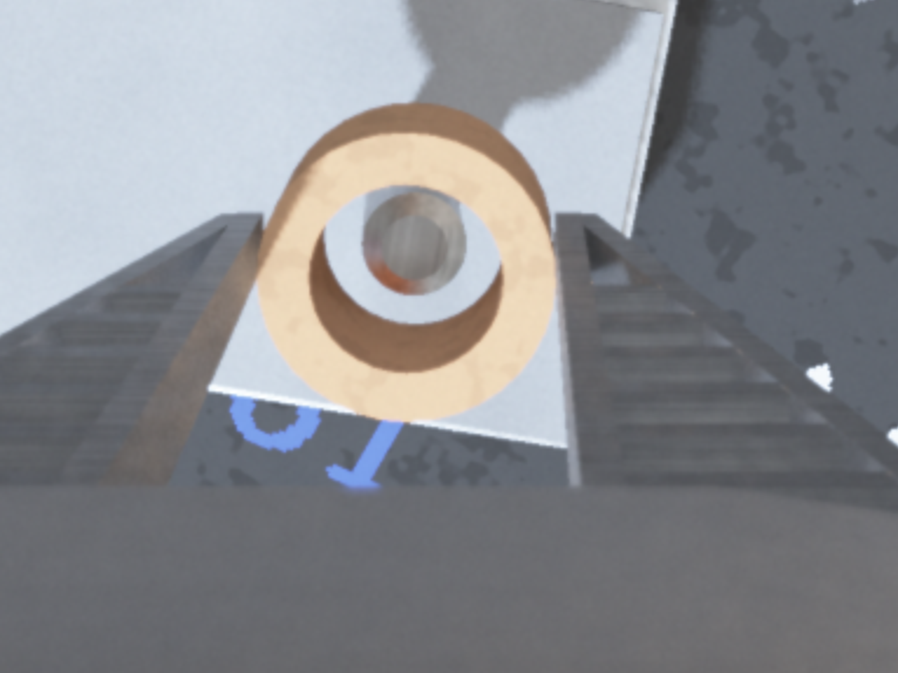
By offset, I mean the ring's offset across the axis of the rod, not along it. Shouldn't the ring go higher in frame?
No
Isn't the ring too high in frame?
Yes
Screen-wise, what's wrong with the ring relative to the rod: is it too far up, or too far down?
It's too far up on the screen.
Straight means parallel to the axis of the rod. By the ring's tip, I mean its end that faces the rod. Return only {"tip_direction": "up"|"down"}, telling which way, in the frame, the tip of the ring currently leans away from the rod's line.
{"tip_direction": "up"}
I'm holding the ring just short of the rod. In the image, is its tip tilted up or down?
Up
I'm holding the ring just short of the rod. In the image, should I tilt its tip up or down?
Down
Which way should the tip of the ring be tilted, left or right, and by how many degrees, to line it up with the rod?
Left, 4 degrees
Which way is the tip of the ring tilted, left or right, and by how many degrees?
Right, 4 degrees
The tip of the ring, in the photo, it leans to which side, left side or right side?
right
